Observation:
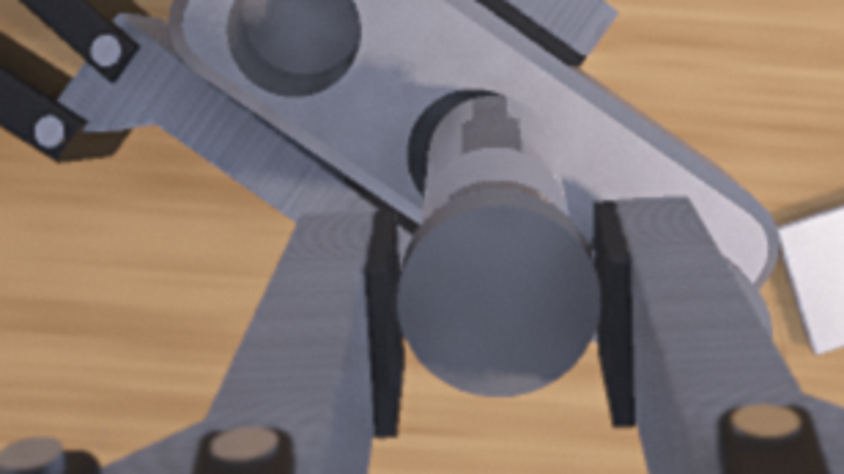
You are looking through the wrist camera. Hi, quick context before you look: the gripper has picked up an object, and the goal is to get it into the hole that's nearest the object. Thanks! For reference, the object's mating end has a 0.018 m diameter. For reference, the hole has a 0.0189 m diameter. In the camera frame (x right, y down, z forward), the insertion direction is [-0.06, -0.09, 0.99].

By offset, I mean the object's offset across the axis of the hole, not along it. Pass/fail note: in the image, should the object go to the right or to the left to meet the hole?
To the left

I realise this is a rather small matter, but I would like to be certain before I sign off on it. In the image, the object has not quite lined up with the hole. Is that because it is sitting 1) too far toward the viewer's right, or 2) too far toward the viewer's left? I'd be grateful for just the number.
1

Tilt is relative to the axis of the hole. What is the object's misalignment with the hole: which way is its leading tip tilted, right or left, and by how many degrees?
Right, 3 degrees

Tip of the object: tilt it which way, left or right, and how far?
3° to the left

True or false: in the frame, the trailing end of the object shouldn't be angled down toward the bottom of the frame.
True

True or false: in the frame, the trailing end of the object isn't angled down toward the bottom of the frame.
False
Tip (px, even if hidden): (492,155)
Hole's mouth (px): (472,153)
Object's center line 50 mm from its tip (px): (498,293)
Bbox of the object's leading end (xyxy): [435, 100, 549, 209]
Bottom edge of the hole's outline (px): (472,218)
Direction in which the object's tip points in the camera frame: [0.00, -0.19, 0.98]

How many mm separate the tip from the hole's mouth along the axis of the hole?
Unclear from nearly end-on: about 0 to 8 mm. A look from the side would help.
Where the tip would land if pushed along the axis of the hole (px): (491,154)
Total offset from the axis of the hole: 2.8 mm
